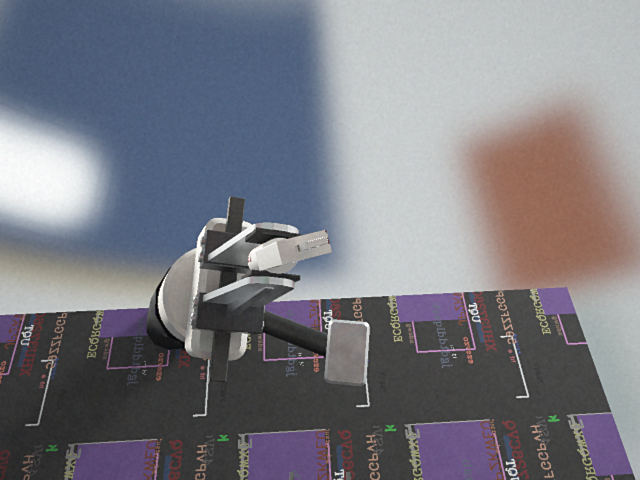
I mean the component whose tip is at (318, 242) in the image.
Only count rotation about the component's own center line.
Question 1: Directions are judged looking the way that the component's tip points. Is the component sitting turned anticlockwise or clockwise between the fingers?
Clockwise
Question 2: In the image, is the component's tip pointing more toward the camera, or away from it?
Toward
